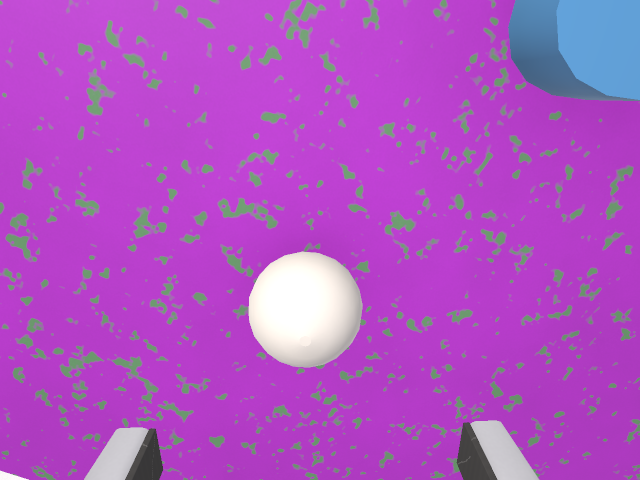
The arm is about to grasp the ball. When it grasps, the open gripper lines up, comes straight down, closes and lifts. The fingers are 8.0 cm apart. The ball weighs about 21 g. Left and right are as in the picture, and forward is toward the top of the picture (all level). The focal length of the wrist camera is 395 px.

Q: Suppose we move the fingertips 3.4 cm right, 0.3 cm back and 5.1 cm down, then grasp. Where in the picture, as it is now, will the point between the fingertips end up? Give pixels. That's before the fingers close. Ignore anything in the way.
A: (396, 341)

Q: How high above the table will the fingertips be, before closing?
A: 1.5 cm

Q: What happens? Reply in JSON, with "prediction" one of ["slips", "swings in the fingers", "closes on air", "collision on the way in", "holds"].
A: {"prediction": "collision on the way in"}
